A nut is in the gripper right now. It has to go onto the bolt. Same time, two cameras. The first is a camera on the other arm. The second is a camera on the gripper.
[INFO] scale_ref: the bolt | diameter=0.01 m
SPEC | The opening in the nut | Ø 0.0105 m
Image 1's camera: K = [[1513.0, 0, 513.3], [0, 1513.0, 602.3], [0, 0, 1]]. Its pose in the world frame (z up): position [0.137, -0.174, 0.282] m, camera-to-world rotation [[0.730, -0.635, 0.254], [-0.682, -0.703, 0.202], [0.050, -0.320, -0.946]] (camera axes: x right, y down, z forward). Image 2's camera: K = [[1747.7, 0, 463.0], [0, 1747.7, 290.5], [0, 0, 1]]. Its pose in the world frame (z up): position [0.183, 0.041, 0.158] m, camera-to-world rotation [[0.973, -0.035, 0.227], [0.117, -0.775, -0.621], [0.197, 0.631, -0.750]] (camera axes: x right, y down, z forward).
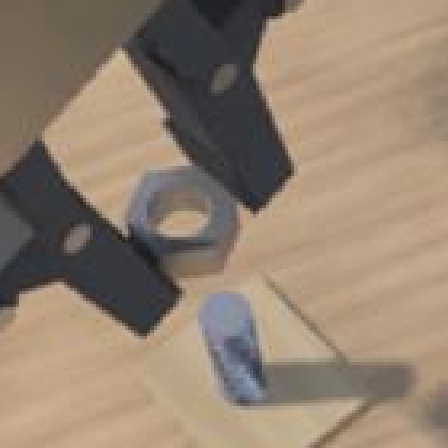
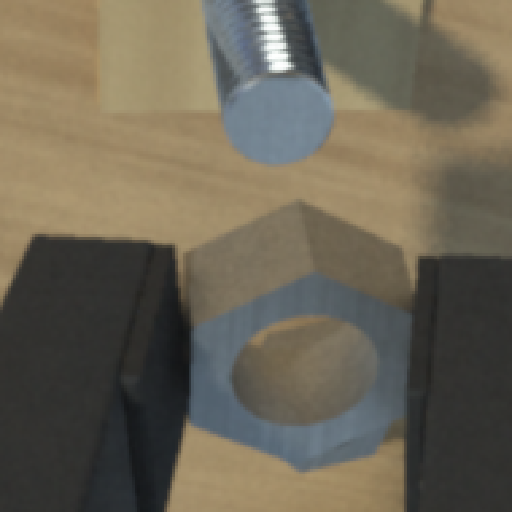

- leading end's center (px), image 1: (187, 238)
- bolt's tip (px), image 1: (224, 312)
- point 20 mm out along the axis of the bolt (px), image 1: (209, 254)
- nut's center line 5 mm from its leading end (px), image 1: (182, 221)
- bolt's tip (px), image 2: (279, 121)
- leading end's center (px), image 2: (289, 296)
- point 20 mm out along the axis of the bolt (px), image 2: (309, 265)
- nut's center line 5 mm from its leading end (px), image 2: (298, 340)
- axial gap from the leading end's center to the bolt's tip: 25.7 mm
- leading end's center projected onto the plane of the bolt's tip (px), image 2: (252, 106)
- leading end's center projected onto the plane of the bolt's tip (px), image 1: (208, 314)
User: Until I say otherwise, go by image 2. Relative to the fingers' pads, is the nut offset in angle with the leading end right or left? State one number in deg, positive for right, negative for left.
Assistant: -14
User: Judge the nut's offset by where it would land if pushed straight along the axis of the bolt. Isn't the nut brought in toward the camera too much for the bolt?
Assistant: Yes
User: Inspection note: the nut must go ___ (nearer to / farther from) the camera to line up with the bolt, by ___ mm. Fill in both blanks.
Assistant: Farther from, 2.1 mm
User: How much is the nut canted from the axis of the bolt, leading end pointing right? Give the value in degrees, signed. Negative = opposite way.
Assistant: 0
